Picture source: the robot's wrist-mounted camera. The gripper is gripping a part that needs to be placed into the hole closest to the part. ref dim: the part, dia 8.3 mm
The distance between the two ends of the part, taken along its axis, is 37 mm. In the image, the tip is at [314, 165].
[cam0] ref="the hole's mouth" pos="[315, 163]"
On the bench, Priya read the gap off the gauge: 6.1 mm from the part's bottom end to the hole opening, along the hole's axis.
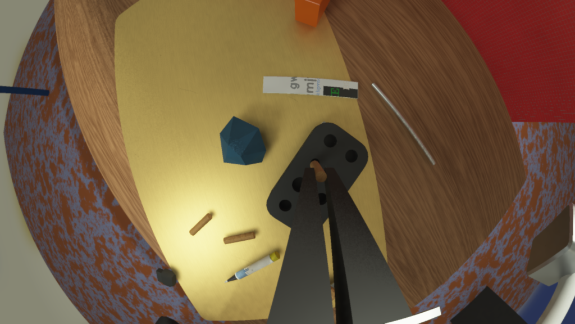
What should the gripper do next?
Swing the part's tail end 3° left and 5° up in the image, pivoting on its tip. Shift the part 1.0 mm right and 1.1 mm up in the image. Then push it straight in.

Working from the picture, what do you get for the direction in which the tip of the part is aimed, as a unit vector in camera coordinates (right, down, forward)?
[0.00, -0.21, 0.98]

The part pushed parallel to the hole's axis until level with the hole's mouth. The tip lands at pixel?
[314, 164]

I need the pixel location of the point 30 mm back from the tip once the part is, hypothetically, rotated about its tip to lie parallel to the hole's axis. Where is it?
[318, 170]

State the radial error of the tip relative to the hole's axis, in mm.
1.5 mm
